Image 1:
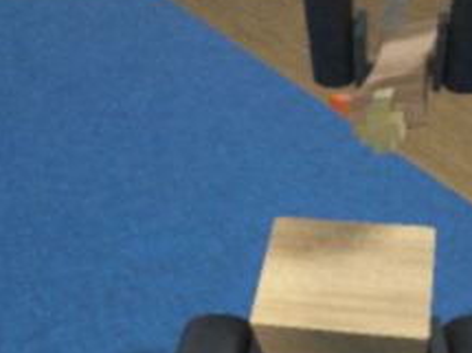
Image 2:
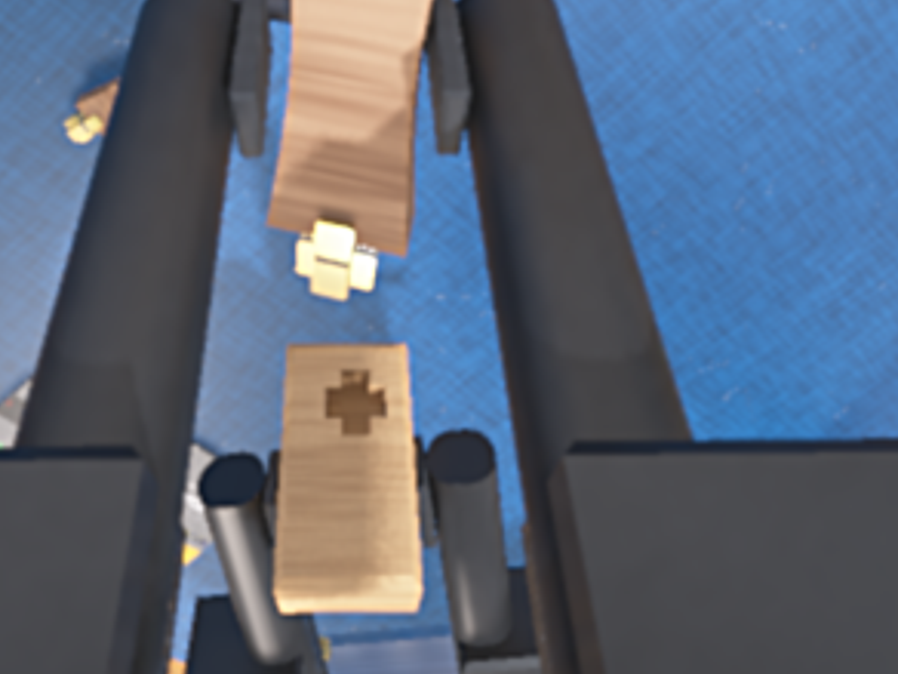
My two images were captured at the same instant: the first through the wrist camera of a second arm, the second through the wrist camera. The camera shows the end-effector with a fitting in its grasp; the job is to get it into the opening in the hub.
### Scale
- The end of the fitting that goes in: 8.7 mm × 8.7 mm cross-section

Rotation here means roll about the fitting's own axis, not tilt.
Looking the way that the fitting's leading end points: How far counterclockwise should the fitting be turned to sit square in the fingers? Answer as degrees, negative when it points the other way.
13
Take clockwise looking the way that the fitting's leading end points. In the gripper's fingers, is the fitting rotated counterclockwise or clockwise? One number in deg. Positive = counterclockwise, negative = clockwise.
-13
